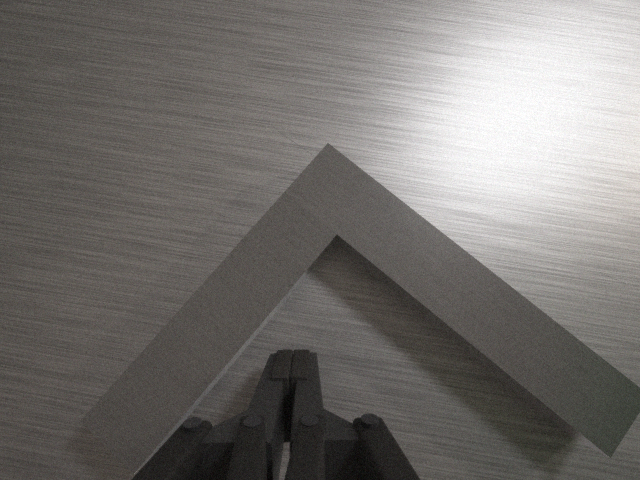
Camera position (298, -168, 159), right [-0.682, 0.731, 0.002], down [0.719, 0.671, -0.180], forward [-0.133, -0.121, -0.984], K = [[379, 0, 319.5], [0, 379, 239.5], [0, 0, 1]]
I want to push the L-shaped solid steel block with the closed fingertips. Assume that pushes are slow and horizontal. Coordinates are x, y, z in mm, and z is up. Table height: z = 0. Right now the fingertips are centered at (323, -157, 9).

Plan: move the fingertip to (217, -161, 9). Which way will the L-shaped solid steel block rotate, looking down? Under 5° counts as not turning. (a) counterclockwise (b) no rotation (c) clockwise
b
